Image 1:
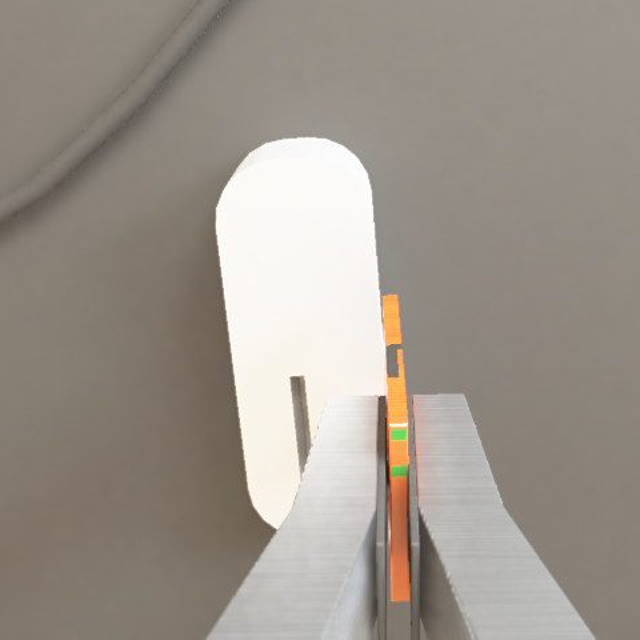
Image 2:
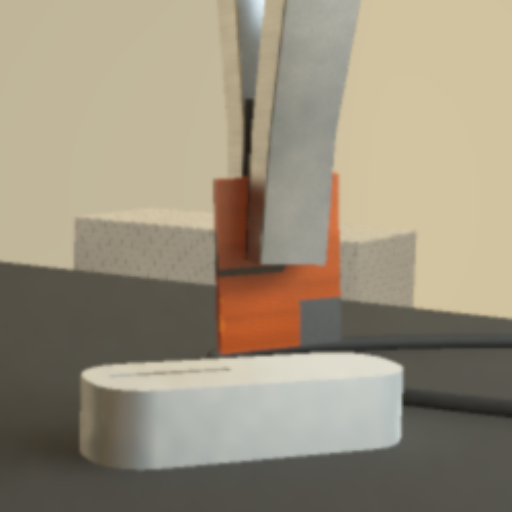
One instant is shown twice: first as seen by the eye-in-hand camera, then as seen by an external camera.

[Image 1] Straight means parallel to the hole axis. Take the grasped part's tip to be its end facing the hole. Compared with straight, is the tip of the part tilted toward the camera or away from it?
The tip is tilted 3.6° toward the camera.

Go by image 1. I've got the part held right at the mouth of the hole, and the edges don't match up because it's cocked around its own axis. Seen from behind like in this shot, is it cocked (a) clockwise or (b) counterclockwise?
a

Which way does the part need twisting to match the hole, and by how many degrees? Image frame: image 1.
Counterclockwise, 3.3°

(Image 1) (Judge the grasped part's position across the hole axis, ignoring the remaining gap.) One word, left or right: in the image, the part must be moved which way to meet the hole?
left

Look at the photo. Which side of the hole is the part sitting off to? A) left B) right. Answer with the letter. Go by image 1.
B

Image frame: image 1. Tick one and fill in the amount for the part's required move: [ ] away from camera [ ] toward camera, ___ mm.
Away from camera, 18 mm
